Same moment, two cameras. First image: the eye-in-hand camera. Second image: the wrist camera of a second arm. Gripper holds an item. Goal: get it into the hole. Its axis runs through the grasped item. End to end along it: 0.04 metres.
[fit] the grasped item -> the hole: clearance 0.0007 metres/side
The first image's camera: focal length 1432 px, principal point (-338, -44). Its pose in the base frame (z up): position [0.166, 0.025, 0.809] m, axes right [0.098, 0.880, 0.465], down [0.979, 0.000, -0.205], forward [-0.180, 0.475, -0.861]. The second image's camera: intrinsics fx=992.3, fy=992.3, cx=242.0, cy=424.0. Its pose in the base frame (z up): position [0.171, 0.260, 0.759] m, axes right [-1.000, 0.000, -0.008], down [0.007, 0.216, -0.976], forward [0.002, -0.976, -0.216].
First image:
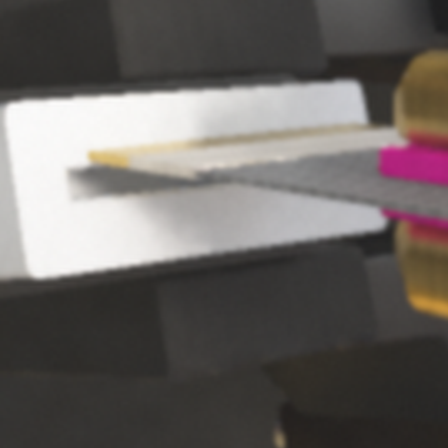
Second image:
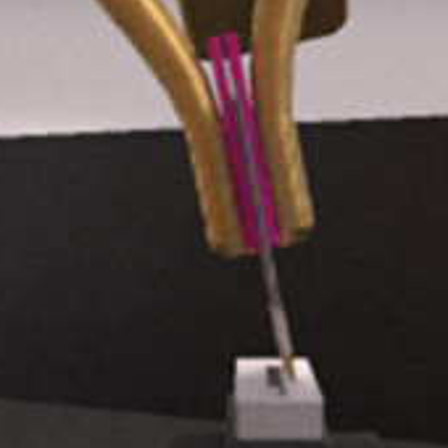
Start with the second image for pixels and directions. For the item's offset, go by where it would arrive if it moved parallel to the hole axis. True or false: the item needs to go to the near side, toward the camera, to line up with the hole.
False
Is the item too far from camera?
No
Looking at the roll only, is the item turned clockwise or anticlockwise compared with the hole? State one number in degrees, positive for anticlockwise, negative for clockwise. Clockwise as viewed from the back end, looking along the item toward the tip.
1
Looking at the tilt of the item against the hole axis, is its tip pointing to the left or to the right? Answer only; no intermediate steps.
Right
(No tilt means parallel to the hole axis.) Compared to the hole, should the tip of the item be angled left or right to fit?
Left.
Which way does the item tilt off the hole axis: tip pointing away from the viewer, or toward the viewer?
Toward
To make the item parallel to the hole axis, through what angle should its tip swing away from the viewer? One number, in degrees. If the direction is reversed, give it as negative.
3
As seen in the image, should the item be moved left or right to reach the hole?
Left
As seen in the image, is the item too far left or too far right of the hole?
Too far right
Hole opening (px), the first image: (210, 170)
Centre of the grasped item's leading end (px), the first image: (227, 140)
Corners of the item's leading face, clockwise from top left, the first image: (91, 149), (350, 122), (350, 132), (91, 160)
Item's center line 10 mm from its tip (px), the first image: (342, 156)
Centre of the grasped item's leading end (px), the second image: (289, 372)
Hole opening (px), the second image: (275, 378)
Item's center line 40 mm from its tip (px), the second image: (235, 102)
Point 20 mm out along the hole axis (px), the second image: (276, 244)
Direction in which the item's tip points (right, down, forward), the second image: [0.20, 0.97, 0.15]
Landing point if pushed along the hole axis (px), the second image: (288, 379)
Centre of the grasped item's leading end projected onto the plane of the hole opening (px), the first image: (216, 142)
